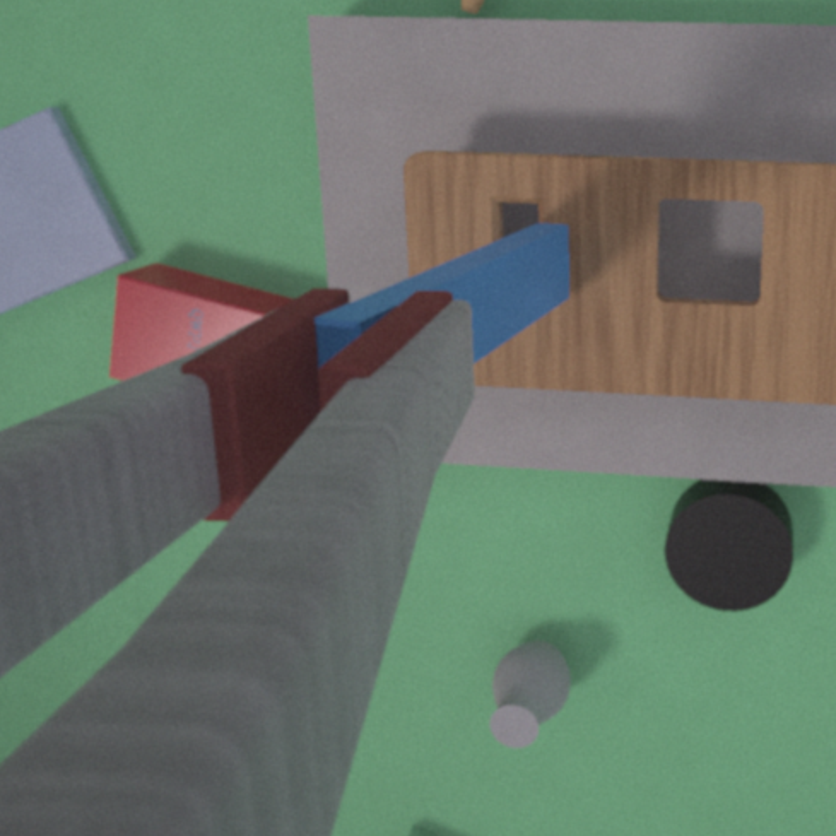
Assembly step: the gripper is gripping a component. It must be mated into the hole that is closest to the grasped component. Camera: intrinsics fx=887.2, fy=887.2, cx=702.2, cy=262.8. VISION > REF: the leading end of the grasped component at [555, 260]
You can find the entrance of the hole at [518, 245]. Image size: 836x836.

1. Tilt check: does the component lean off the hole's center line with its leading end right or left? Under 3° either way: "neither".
right

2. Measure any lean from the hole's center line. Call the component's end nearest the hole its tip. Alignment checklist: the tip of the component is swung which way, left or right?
right

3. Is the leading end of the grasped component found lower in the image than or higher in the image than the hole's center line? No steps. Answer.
lower

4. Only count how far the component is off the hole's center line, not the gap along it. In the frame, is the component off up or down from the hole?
down
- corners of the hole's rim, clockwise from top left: [496, 202], [537, 204], [538, 287], [499, 285]
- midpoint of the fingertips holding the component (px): [386, 351]
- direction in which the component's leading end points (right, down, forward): [0.21, -0.21, 0.95]
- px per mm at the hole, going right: 4.2
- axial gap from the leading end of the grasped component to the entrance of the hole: 1 mm
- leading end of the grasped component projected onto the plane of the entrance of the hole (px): [555, 259]
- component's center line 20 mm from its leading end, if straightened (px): [531, 280]
